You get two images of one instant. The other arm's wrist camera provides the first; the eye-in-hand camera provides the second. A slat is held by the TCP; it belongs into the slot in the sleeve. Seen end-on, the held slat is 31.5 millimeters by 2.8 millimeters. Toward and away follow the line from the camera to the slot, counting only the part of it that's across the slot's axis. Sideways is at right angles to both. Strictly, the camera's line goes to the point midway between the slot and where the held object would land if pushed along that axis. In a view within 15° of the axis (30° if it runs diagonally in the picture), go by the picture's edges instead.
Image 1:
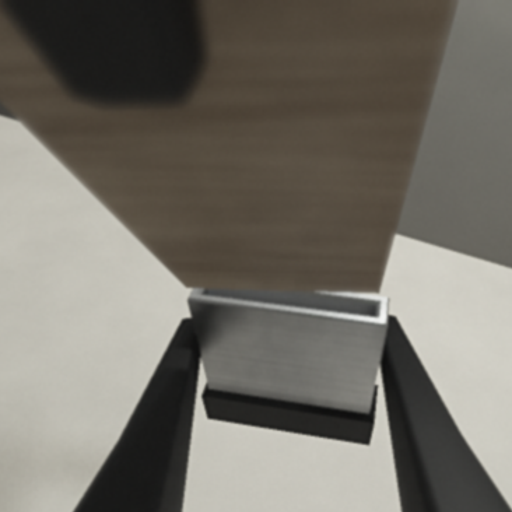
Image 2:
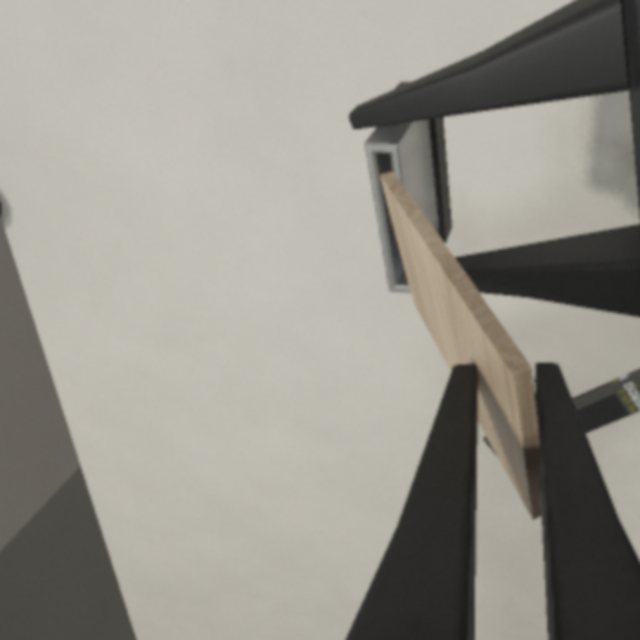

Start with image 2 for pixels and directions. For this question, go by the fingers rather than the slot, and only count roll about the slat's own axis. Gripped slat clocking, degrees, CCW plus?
+6°

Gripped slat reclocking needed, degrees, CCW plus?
-6°

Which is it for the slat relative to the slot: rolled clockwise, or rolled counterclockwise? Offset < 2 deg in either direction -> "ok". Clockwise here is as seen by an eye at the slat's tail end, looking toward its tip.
counterclockwise

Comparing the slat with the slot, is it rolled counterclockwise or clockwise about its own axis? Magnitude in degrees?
counterclockwise, 6 deg
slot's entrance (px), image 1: (288, 297)
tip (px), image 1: (281, 282)
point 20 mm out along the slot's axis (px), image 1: (286, 200)
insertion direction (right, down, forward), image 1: [0.00, 0.66, 0.75]
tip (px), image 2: (404, 243)
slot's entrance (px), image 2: (392, 225)
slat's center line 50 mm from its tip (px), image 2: (487, 379)
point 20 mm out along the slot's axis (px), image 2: (367, 271)
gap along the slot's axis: 7.6 mm
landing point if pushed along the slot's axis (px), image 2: (412, 227)
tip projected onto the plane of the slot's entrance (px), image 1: (282, 315)
